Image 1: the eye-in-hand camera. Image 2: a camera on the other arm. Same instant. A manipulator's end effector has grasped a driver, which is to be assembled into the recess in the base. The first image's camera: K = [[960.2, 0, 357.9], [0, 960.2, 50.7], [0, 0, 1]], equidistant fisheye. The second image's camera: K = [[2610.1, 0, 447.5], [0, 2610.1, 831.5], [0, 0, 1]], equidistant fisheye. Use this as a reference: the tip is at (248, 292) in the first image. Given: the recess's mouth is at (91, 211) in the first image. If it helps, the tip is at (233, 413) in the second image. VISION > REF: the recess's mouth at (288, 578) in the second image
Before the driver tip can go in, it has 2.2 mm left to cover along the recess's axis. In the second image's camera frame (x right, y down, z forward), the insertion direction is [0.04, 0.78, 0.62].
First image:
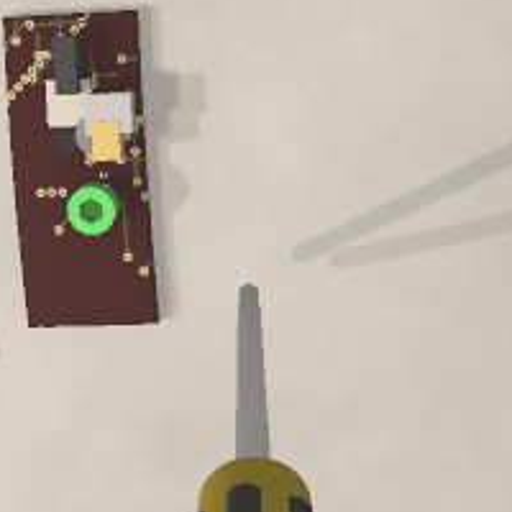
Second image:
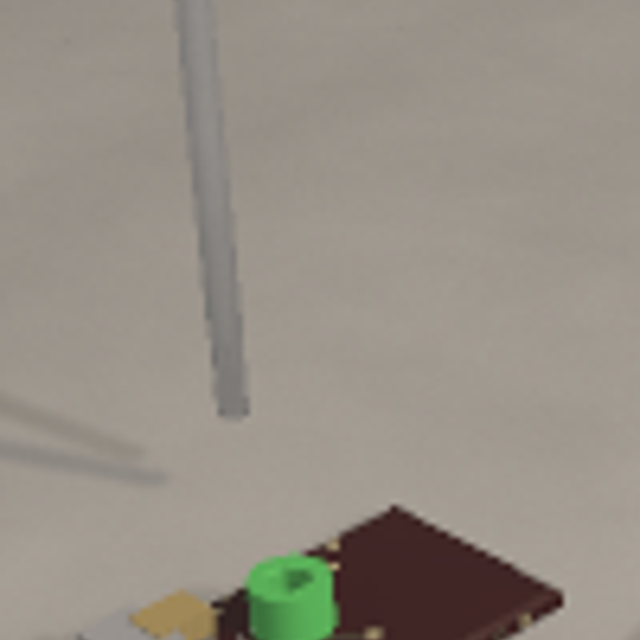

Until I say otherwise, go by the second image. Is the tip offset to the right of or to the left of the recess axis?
Left
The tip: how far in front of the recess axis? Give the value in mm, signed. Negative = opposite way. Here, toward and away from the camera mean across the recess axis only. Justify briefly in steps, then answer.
The second image: tip at (233, 413), recess at (288, 578)
The first image: tip at (248, 292), recess at (91, 211)
Let g be the gap along the axis, d the offset away from the second image's camera, and s the offset to the right in the second image
s ≈ -4.3 mm
In the second image it looks 19.3 mm out along the axis: 0.84 g + 0.54 d + 0.01 s = 19.3
In the first image it looks 31.6 mm across the axis (right is positive): 0.99 d + 0.11 s = 31.6
Solving: g = 2.2 mm, d = 32.4 mm
Final answer: -32.4
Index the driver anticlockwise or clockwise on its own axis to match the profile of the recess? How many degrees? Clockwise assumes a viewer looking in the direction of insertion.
Unclear from this view: somewhere between 9° clockwise and 20° anticlockwise. A closer look or another angle would help.
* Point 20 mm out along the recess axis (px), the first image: (72, 233)
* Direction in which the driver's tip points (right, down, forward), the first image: [-0.12, -0.02, 0.99]
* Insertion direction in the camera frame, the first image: [-0.12, -0.02, 0.99]
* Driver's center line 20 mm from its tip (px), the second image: (217, 255)
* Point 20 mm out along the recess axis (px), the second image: (273, 410)
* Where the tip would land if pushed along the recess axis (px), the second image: (235, 430)
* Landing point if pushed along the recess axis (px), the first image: (248, 289)
